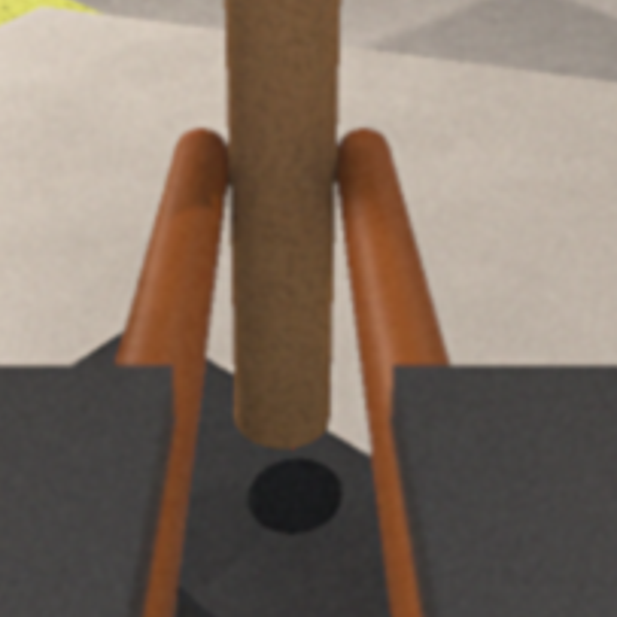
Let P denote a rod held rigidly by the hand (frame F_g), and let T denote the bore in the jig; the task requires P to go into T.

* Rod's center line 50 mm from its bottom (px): (282, 128)
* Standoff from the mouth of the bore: 12.2 mm

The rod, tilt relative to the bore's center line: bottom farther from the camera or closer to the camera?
Closer

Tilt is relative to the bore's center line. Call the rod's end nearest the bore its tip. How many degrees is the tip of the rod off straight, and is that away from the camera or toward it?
4°, toward the camera
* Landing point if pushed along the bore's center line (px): (289, 474)

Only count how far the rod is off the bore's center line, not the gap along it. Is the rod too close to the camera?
No.

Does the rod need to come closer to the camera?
Yes.
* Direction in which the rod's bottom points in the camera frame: [0.00, 0.92, 0.40]
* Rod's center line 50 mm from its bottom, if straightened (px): (246, 142)

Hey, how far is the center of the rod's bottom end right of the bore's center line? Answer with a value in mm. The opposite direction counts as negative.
-0.4

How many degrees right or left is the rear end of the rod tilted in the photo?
6° right.

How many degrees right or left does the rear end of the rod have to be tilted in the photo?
6° left.
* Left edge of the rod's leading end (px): (240, 422)
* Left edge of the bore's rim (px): (247, 501)
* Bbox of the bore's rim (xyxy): [247, 457, 342, 534]
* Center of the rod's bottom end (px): (282, 419)
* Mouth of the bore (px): (294, 494)
